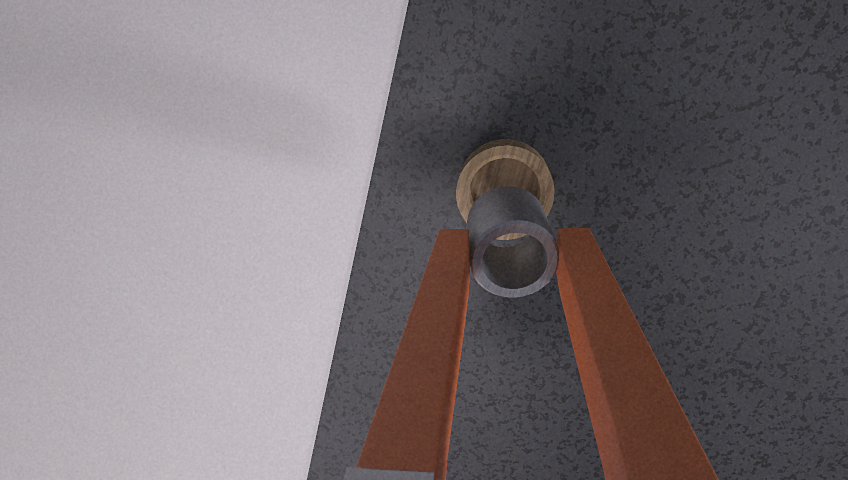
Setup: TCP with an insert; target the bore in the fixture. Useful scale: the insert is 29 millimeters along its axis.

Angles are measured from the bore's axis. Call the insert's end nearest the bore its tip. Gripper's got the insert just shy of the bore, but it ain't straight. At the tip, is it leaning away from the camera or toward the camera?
Toward
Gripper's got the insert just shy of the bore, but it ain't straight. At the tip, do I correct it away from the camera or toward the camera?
Away
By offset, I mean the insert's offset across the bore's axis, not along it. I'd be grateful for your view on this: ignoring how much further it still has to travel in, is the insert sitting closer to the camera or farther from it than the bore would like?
farther
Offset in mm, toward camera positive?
-4 mm
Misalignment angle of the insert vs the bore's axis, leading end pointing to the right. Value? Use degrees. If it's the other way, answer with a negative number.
-4
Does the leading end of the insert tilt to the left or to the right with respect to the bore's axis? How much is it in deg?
left, 4°
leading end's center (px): [505, 222]
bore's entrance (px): [504, 194]
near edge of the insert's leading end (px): [504, 186]
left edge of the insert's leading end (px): [467, 226]
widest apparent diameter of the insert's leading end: 78 px
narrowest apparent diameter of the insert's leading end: 69 px
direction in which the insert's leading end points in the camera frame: [0.04, -0.48, 0.88]
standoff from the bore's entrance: 25 mm
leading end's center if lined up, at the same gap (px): [505, 211]
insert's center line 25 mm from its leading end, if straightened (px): [507, 246]
